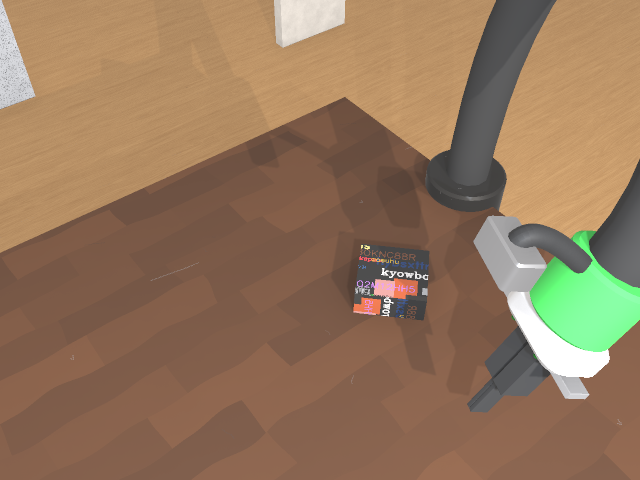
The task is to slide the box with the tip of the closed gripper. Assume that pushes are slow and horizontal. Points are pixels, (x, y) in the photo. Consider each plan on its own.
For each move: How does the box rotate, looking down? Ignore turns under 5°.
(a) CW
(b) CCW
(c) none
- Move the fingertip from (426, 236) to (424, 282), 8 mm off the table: a
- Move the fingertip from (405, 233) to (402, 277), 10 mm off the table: a
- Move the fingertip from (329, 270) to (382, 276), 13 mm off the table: a
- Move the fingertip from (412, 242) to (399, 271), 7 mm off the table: c
